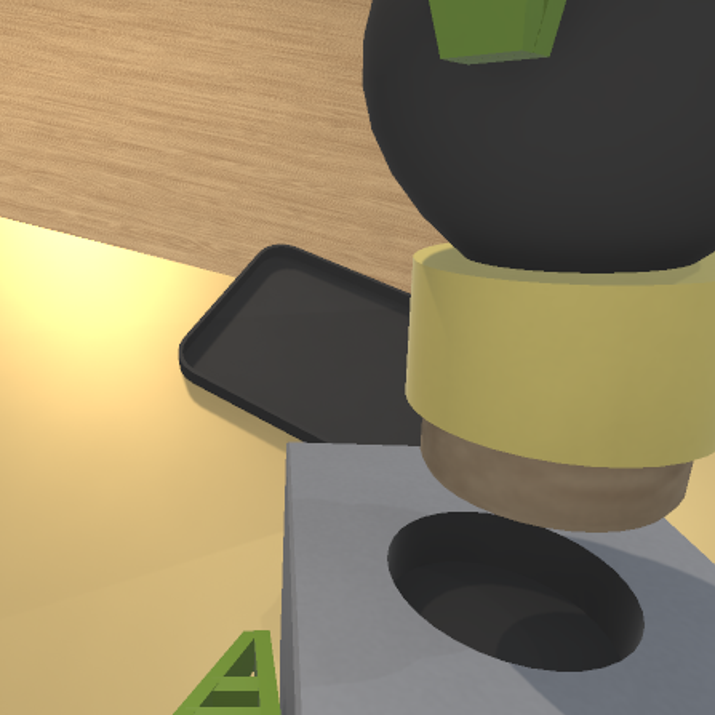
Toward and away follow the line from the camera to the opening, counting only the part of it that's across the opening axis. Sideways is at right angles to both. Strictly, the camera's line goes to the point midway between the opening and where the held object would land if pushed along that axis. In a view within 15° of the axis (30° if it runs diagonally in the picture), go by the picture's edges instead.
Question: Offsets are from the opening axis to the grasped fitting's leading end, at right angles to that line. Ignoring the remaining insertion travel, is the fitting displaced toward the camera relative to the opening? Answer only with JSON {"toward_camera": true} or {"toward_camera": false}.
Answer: {"toward_camera": false}
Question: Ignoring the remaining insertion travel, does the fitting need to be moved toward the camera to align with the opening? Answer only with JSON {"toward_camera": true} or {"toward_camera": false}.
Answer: {"toward_camera": true}
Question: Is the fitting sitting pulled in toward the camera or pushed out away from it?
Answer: Pushed out away from the camera, 4.1 mm.
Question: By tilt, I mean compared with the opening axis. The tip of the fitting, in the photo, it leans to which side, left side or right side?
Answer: right
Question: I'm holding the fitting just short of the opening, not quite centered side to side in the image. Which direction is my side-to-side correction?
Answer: Leftward.
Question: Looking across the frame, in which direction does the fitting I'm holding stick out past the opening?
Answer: To the right.
